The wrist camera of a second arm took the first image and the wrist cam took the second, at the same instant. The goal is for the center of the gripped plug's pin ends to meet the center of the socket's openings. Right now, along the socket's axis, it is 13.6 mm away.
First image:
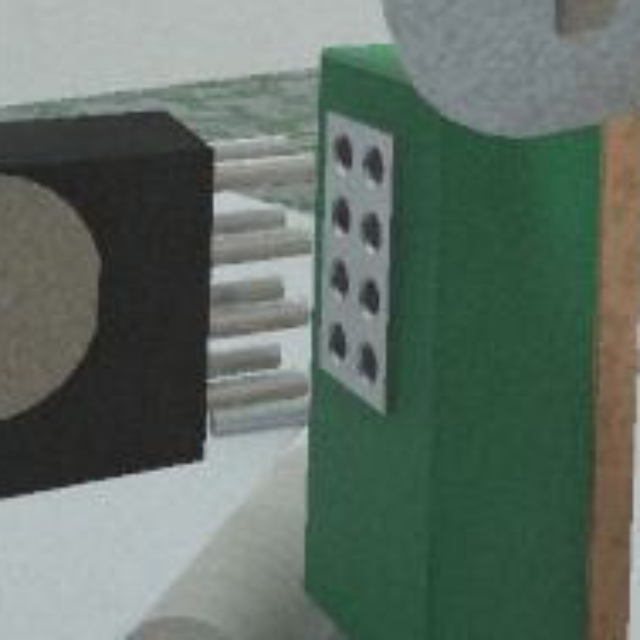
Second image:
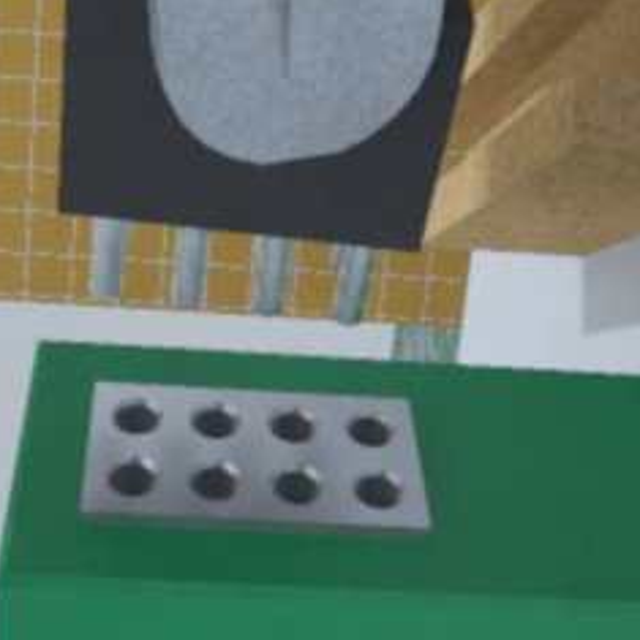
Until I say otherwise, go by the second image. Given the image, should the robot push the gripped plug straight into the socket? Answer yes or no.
No. Tilt the gripped plug's tail end 3.5° to the far side, pivoting on its leading end. Turn it 3.0° counterclockwise, as seen from its tail end. Move the gripped plug 5 mm right and 10 mm to the near side. Then guide it straight in.
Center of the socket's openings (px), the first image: [354, 256]
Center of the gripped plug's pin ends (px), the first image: [293, 263]
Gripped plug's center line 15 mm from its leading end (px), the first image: [163, 280]
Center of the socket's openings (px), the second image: [255, 451]
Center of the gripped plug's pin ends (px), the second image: [229, 275]
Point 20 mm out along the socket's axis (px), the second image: [276, 295]
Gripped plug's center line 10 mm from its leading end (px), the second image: [239, 198]
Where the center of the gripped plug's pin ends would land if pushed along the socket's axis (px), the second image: [218, 375]
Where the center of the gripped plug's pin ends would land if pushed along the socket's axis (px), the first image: [398, 249]

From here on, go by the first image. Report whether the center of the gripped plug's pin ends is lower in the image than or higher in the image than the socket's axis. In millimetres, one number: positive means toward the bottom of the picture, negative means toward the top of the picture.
0

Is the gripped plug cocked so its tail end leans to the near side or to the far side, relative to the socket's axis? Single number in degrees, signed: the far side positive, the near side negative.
3.7

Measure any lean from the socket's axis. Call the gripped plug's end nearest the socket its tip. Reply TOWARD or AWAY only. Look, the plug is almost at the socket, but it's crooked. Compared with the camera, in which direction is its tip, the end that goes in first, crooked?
TOWARD
